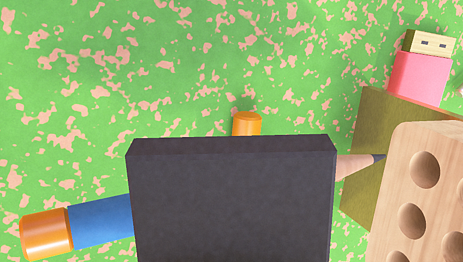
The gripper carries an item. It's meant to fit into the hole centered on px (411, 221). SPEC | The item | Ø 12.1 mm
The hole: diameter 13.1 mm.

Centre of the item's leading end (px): (385, 155)
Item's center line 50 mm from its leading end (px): (260, 184)
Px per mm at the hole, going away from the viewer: 2.2
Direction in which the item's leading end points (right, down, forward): [0.92, -0.16, 0.36]
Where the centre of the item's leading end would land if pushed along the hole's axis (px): (400, 154)
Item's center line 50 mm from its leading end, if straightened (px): (262, 165)
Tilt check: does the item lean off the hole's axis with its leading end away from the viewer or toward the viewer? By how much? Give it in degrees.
Toward, 5°
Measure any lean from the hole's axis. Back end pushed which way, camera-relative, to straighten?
Toward the camera.
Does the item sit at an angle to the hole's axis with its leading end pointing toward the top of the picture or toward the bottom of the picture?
Up
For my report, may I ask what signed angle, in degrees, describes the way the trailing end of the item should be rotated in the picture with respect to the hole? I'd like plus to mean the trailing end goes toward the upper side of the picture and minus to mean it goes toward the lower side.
+6°
